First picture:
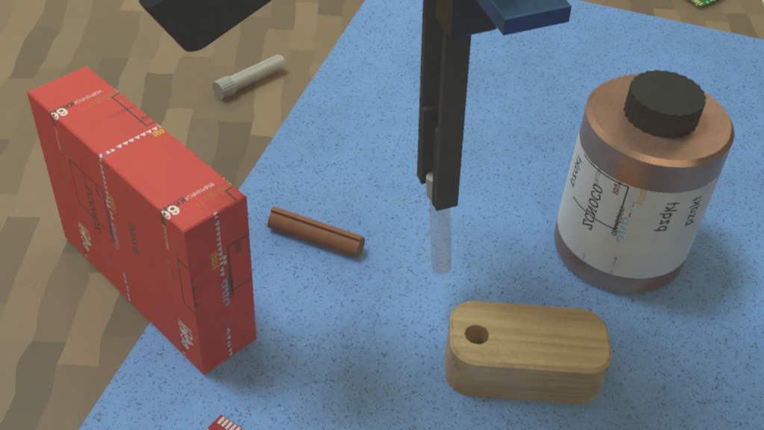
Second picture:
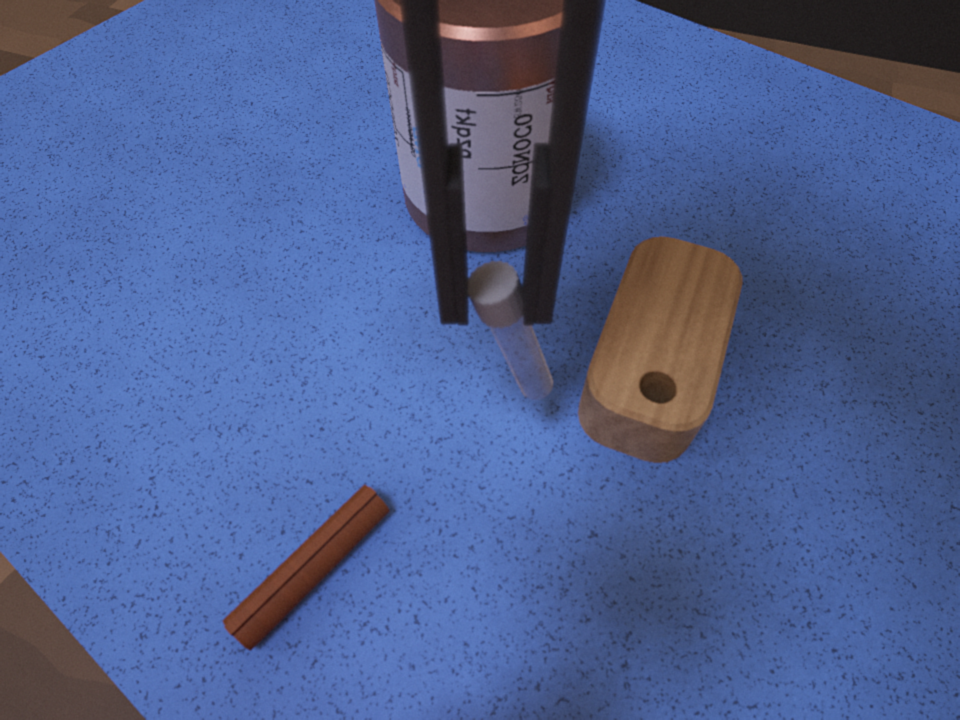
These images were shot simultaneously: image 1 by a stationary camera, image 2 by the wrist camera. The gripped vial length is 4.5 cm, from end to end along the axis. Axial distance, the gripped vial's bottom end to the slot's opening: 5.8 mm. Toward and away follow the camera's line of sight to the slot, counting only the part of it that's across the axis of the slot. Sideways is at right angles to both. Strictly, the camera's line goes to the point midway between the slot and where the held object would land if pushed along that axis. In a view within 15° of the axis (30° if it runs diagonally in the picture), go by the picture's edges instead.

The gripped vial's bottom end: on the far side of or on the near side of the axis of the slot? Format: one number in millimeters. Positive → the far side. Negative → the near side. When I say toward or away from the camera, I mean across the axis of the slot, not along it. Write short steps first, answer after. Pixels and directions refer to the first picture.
The first picture: leading end at (441, 269), slot at (477, 334)
The second picture: leading end at (537, 386), slot at (658, 386)
Let g be the gap along the axis, d the offset away from the first picture's camera, and s the offset to the right in the first picture
s ≈ -19.0 mm
In the first picture it looks 24.0 mm out along the axis: 0.63 g + 0.77 d + 0.03 s = 24.0
In the second picture it looks -27.2 mm across the axis (right is positive): -1.0 d + 0.01 s = -27.2
Solving: g = 6.0 mm, d = 27.0 mm
Answer: 27.0

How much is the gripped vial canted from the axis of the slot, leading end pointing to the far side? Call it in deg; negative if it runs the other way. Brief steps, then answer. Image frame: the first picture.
If it were straight, the gripped vial would be seen about 43° from end-on
It's seen about 57° from end-on
Its back end leans 57 - 43 = 14° to the far side, so its leading end points to the near side
Answer: -14

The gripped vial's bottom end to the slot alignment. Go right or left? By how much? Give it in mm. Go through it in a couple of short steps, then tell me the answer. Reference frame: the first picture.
Leading end at (441, 269), slot at (477, 334)
Gap along the axis ≈ 5.8 mm
Pushed straight in, it lands at (440, 278)
Its miss has a component of 45.1 px left
Scale that way ≈ 2.38 px/mm
Offset = 45.1 / 2.38 = 18.9 mm
Answer: Right, 18.9 mm

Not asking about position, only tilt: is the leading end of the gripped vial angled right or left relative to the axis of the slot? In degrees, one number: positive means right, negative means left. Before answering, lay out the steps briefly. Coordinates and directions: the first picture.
Leading end at (441, 269)
20 mm back along its center line: (440, 229)
If it were straight, that would be at (446, 236)
The difference has a component of 7.0 px left
At about 2.4 px/mm, that's 7.0 / 2.4 = 2.9 mm
Its back end leans asin(2.9 / 20) = 8° that way, so its leading end points right
Answer: 8
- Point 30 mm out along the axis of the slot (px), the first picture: (486, 285)
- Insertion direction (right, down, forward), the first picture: [-0.05, 0.71, 0.70]
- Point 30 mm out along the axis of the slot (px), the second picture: (688, 321)
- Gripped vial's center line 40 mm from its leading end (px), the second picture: (498, 297)
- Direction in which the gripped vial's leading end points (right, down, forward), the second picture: [0.28, 0.49, 0.82]
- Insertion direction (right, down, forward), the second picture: [0.01, 0.53, 0.85]
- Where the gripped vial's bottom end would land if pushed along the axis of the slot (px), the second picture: (536, 397)

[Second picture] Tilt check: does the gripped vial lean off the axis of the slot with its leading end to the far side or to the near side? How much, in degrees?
Far side, 6 deg
